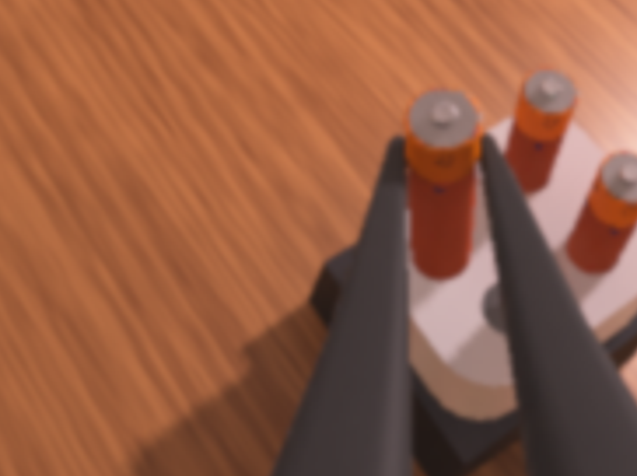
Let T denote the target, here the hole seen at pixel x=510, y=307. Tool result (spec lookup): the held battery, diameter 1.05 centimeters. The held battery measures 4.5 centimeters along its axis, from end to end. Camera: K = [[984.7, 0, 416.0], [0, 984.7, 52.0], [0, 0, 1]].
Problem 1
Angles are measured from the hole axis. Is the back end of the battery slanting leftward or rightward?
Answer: It slants leftward.

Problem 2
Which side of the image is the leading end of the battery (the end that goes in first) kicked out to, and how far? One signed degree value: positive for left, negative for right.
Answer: -4°

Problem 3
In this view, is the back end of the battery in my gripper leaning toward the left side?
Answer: Yes

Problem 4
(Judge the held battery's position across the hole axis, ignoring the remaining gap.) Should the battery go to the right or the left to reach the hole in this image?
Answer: The right

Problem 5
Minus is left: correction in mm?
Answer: 15 mm
